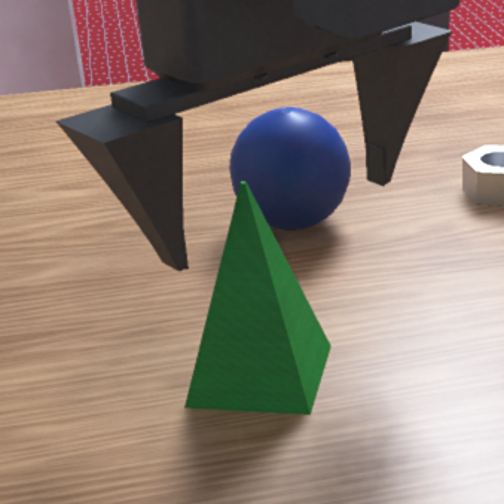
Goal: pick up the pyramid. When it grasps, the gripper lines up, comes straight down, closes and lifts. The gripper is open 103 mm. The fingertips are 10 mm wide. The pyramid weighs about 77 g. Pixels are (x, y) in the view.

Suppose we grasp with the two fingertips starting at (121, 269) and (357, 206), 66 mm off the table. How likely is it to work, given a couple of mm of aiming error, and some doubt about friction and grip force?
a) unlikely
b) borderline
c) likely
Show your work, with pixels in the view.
Way in: clear.
The fingers overlap it by 23 mm from their tips.
Width at the pads: 20 mm
Once gripped, the pads press on it about 20° from head-on.
Weight: about 77 g
Center of mass: (256, 329), 1 mm horizontally from the middle of where it's gripped
The pads can hold that.
Answer: c
